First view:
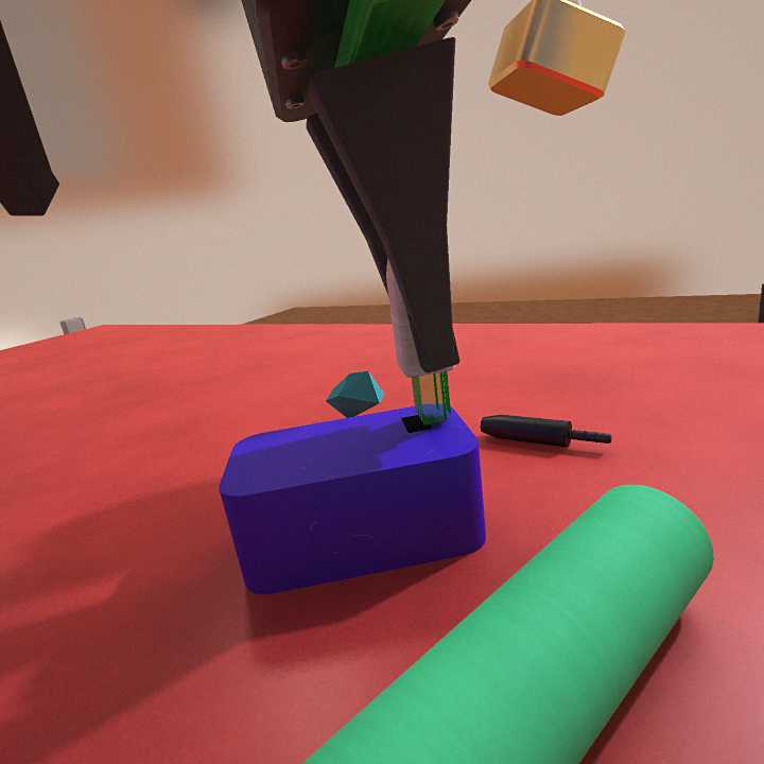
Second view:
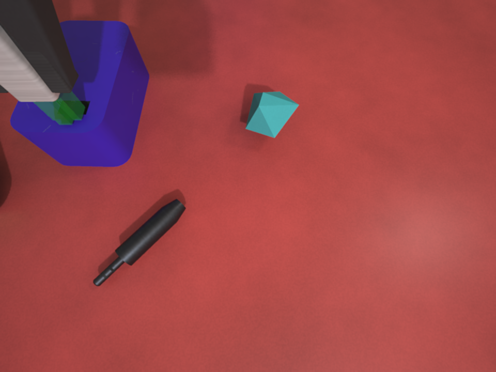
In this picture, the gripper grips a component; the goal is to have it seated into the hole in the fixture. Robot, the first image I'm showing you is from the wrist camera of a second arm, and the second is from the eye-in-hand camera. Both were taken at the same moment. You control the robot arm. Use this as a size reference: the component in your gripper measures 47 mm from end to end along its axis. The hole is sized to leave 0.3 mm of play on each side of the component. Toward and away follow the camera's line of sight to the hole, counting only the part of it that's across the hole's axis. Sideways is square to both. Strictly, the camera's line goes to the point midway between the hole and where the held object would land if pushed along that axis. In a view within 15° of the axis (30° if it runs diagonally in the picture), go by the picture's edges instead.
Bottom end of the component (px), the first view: [430, 416]
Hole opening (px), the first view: [416, 423]
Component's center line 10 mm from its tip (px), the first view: [427, 384]
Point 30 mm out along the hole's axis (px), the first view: [404, 322]
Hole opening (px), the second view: [73, 107]
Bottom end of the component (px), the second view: [69, 114]
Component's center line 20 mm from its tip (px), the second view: [33, 76]
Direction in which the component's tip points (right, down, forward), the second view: [0.01, 0.39, 0.92]
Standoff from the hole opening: 1.2 mm
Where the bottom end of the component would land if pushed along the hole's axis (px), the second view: [71, 115]
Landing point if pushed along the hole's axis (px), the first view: [431, 420]
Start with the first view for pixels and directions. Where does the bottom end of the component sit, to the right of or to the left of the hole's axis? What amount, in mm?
4.3 mm right
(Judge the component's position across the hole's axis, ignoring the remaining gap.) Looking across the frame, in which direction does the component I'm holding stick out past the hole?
To the right.
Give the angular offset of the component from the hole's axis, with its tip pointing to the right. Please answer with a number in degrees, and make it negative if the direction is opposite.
0
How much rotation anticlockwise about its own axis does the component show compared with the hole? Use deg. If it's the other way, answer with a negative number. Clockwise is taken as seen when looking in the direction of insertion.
2
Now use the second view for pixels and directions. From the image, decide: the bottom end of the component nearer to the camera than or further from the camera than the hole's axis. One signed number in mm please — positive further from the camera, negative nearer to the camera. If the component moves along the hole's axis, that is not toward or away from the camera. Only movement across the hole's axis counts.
-3.2
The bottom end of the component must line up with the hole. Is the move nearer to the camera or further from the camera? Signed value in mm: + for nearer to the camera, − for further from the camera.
-3.2
